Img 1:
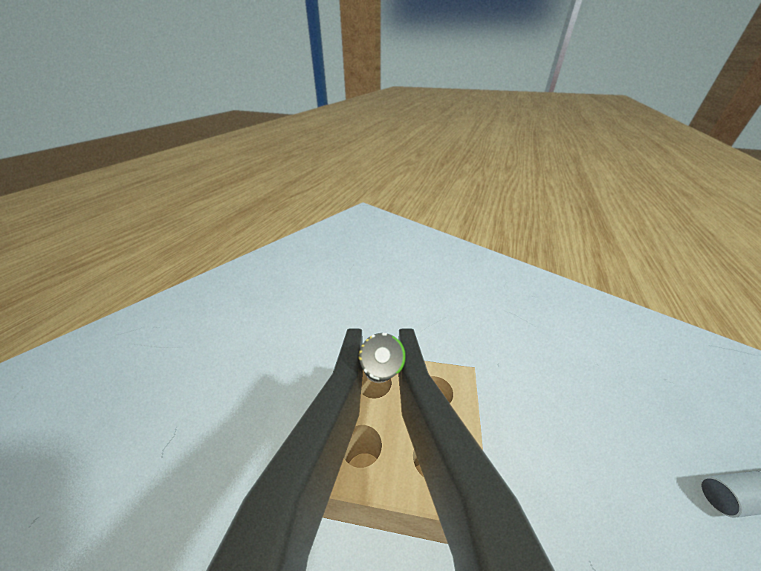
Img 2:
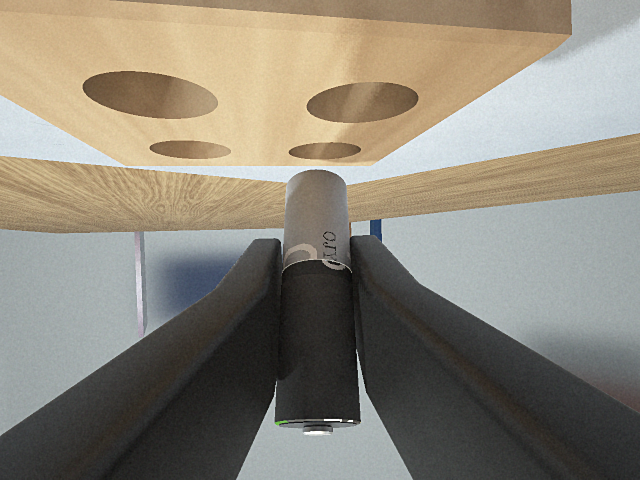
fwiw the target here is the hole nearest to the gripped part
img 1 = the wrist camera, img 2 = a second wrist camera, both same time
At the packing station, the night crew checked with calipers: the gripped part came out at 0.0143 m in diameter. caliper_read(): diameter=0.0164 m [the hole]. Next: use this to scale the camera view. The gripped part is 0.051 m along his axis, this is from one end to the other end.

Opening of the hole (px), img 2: (324,151)
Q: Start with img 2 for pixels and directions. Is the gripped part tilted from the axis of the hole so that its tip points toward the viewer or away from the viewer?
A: Away
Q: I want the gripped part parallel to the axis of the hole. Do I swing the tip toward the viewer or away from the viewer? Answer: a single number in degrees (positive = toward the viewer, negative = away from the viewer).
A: 32
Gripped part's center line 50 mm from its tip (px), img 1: (382,355)
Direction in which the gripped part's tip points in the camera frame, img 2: [-0.01, -0.86, 0.51]
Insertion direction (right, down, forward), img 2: [-0.03, -1.00, -0.01]
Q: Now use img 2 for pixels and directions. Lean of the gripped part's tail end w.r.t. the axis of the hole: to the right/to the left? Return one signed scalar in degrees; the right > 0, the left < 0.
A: -1
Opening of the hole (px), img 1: (374,382)
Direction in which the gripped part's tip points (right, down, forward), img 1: [-0.03, 0.33, 0.94]
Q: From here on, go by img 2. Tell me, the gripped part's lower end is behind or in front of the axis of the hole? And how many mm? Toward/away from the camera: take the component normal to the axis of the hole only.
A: Behind, 3 mm
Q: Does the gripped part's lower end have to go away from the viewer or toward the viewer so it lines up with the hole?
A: Toward
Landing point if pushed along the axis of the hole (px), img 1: (378,377)
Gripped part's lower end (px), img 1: (378,367)
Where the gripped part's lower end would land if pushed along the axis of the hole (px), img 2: (315,155)
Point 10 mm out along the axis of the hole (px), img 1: (374,370)
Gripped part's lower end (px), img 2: (316,188)
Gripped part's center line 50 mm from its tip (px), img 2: (317,425)
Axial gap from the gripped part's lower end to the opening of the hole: 8 mm
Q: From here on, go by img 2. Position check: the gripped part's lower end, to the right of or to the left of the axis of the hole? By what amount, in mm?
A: Left, 2 mm
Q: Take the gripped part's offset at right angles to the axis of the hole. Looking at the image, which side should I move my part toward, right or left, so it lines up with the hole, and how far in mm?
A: Right, 2 mm
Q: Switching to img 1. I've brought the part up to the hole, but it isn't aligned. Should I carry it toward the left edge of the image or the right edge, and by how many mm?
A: The left edge, 2 mm
